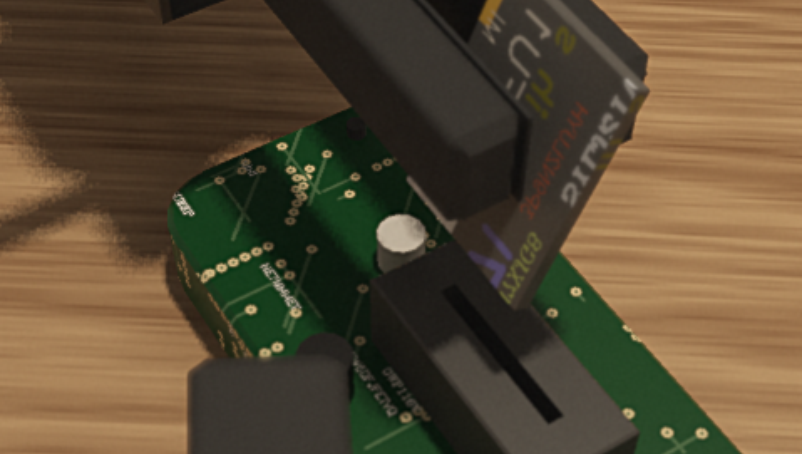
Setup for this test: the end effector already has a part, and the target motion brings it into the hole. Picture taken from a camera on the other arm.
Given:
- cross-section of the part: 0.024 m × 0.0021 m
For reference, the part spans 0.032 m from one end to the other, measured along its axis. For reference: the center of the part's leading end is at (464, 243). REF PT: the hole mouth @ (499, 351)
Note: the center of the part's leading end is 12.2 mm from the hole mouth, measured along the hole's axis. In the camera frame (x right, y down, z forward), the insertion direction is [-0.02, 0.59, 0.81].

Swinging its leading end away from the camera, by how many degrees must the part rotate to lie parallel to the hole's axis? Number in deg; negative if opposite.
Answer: 14

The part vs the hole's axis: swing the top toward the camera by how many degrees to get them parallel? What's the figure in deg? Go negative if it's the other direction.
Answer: 14

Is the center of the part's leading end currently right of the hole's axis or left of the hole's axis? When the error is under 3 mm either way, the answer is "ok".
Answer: Left

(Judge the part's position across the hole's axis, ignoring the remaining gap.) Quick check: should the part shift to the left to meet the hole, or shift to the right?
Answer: It should shift to the right.

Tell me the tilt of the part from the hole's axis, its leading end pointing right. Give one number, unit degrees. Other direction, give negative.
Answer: -19

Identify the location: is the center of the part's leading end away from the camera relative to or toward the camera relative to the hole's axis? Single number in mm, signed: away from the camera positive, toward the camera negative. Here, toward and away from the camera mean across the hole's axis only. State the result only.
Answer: 7.1
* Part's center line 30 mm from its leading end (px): (568, 37)
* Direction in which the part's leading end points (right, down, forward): [-0.36, 0.70, 0.62]
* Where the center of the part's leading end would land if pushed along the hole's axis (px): (460, 303)
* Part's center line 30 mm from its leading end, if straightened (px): (475, 57)
